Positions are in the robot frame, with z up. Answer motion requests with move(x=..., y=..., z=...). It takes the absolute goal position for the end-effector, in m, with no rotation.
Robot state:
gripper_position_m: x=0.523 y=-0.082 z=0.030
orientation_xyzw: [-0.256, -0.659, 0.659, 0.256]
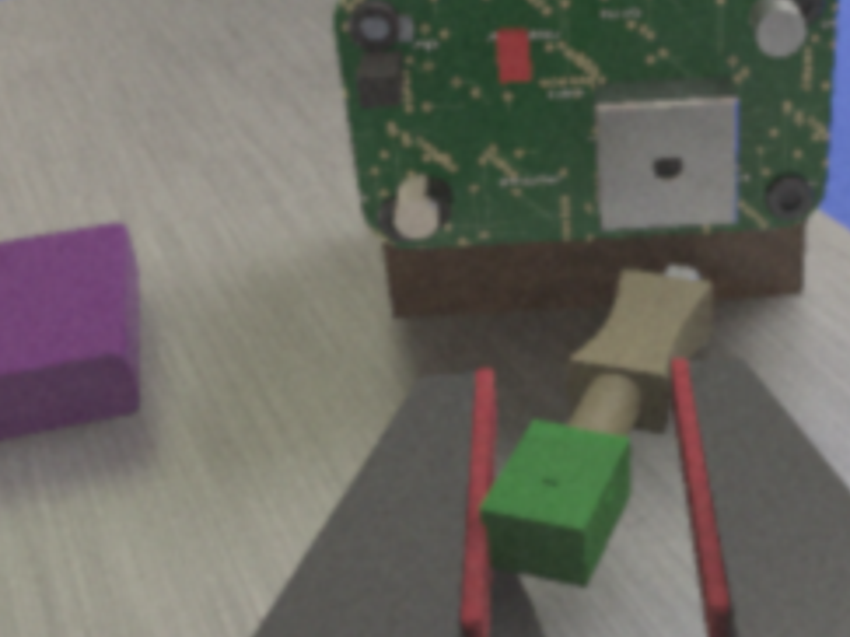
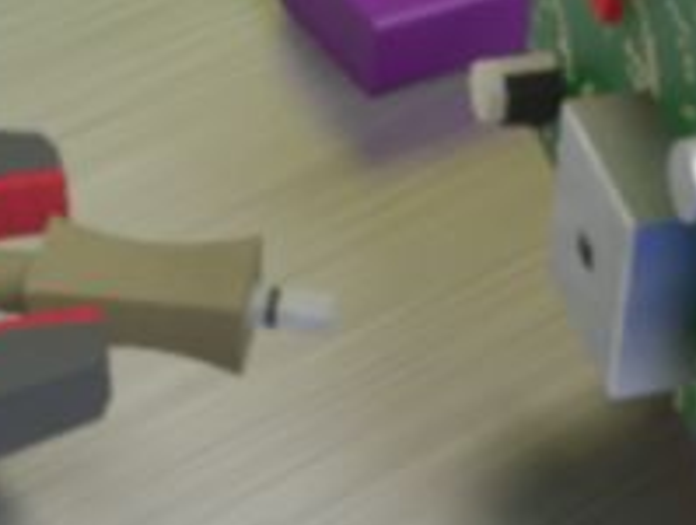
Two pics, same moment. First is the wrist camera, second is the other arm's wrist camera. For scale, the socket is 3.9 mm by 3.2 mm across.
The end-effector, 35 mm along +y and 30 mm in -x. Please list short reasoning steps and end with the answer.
Now at x=0.523 y=-0.082 z=0.030
Move by x=-0.030 y=0.035 z=0.000
x: 0.523 - 0.030 = 0.493
y: -0.082 + 0.035 = -0.047
z: 0.030 + 0.000 = 0.030
=> move(x=0.493, y=-0.047, z=0.030)
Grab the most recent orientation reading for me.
[-0.256, -0.659, 0.659, 0.256]
